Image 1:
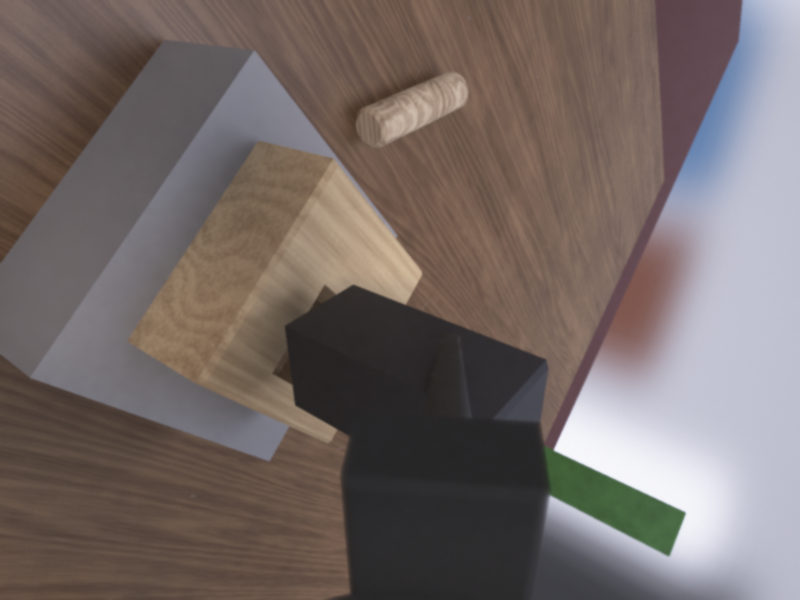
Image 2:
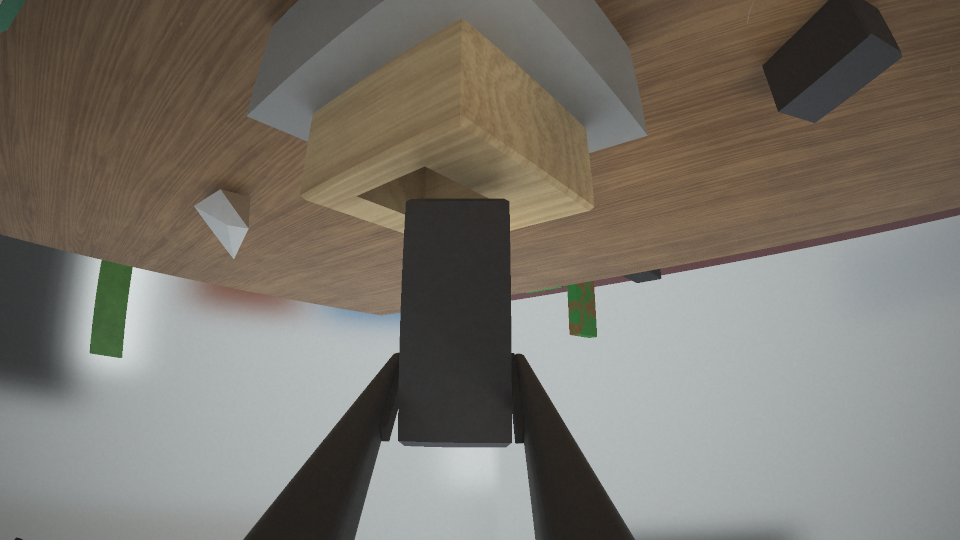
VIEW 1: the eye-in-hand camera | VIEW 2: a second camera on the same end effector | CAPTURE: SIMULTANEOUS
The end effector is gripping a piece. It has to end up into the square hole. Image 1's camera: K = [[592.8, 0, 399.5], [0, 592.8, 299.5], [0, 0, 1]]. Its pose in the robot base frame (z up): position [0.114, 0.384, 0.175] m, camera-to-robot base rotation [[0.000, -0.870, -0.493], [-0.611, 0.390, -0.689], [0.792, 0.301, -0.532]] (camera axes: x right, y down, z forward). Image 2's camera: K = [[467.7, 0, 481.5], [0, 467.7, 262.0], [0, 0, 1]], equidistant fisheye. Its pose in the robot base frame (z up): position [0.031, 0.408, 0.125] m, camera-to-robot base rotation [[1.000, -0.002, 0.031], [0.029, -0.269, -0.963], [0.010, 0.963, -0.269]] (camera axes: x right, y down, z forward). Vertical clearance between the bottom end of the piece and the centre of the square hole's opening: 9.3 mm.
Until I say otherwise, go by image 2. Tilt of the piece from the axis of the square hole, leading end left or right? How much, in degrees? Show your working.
Leading end at (459, 214)
50 mm back along its center line: (457, 413)
If it were straight, that would be at (459, 413)
The difference has a component of 2.2 px left
At about 4.19 px/mm, that's 2.2 / 4.19 = 0.5 mm
Its back end leans asin(0.5 / 50) = 1° that way, so its leading end points right
Answer: 1 degree right
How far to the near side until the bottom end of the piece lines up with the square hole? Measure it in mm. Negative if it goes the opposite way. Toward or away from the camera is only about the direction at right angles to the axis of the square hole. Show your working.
Image 2: leading end at (459, 214), square hole at (424, 197)
Image 1: leading end at (321, 342), square hole at (324, 346)
Let g be the gap along the axis, d the offset away from image 2's camera, and s the offset to the right in image 2
s ≈ 9.8 mm
In image 2 it looks 4.1 mm out along the axis: 0.92 g + 0.4 d - 0.02 s = 4.1
In image 1 it looks -0.5 mm across the axis (down is positive): -0.65 d - 0.76 s = -0.5
Solving: g = 9.3 mm, d = -10.7 mm
Answer: -10.7
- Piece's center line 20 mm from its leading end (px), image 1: (381, 371)
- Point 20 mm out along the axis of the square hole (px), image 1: (378, 371)
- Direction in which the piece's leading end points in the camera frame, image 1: [-0.80, -0.31, 0.52]
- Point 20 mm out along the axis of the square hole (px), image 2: (422, 265)
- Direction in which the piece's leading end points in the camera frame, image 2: [0.00, -0.97, 0.26]
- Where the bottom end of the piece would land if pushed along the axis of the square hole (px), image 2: (459, 182)
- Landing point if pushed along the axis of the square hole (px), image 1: (296, 330)
